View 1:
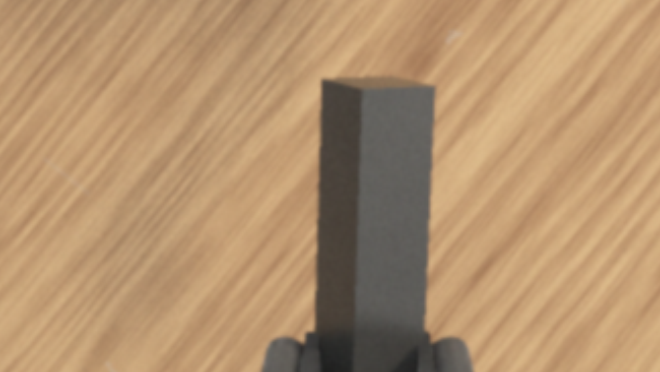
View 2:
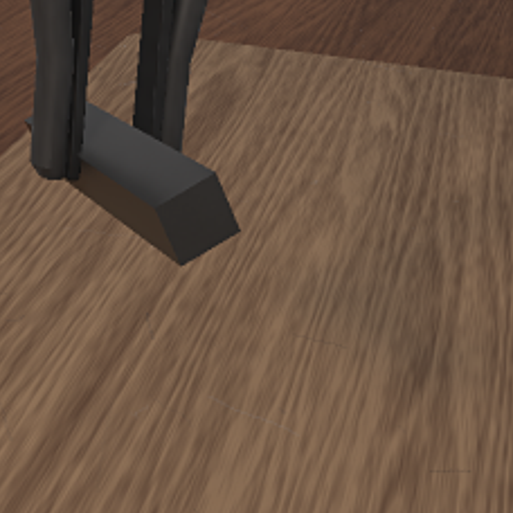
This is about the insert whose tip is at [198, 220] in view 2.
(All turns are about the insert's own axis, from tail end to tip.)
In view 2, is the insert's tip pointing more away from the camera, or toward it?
toward
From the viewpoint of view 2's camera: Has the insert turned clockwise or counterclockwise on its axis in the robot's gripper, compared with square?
counterclockwise
